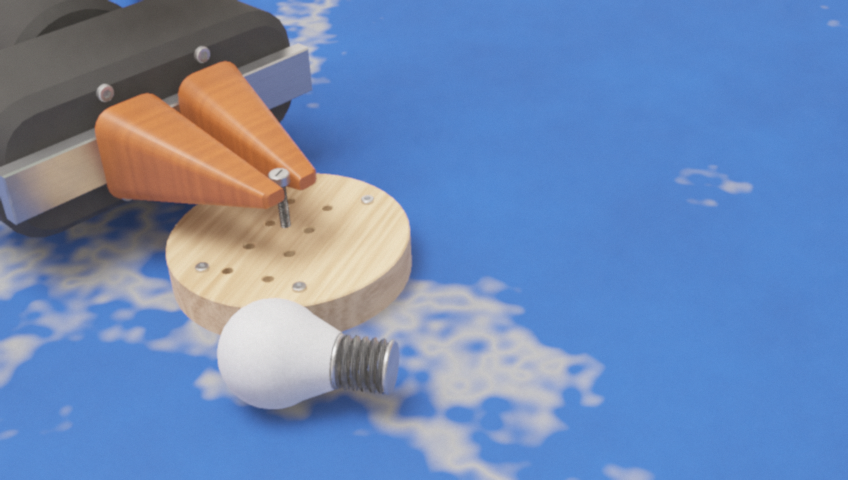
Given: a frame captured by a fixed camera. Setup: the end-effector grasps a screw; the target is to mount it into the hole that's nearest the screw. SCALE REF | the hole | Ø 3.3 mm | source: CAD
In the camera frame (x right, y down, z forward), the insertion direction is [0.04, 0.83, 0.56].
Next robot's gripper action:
It's lined up and straight, so push it straight in.
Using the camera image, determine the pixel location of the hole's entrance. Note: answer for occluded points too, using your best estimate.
(289, 253)
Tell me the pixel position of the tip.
(285, 225)
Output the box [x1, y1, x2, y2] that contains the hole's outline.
[283, 249, 294, 256]
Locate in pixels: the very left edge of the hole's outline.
(283, 253)
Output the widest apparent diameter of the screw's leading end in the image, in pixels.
11 px
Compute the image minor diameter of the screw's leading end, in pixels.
6 px
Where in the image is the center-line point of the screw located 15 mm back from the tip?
(279, 179)
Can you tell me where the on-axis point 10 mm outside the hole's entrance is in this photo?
(285, 223)
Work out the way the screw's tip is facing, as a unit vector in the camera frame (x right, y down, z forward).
[0.04, 0.83, 0.55]
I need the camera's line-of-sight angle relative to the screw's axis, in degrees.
58°
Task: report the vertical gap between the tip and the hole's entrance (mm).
9.3 mm
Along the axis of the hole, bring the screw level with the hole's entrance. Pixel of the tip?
(289, 253)
